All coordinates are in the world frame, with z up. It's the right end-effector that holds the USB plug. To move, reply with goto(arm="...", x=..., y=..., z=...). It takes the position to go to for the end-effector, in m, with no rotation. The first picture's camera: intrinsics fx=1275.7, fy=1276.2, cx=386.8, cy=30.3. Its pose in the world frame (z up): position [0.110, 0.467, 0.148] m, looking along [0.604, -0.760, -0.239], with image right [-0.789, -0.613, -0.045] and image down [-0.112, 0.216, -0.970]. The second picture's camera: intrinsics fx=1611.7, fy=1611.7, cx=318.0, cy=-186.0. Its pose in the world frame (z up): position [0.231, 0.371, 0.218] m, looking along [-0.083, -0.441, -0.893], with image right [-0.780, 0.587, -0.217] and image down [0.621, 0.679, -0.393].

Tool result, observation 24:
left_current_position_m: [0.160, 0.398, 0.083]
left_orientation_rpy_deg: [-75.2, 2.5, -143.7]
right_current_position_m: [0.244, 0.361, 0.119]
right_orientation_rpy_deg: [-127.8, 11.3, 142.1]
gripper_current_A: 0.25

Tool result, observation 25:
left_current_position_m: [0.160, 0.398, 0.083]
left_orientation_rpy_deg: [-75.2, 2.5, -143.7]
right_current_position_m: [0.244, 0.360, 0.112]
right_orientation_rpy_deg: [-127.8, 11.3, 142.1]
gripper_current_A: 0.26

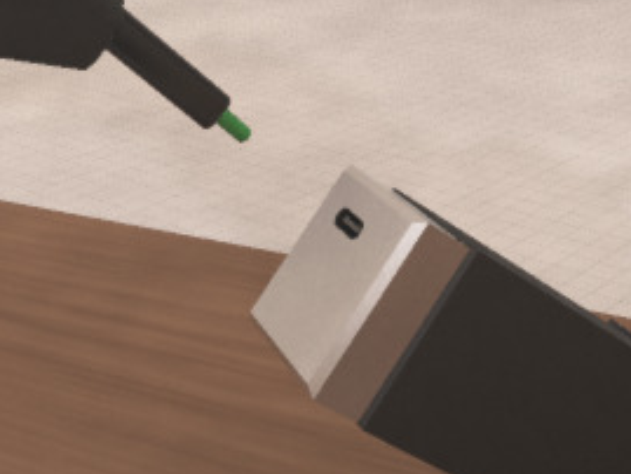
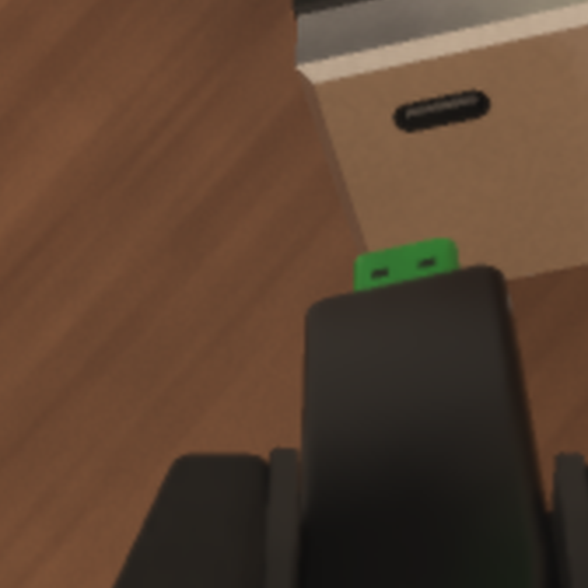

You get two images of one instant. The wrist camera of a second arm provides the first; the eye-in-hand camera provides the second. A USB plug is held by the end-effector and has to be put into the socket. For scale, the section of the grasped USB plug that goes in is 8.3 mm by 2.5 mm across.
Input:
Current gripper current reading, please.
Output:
0.26 A

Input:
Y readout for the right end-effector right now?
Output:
0.360 m
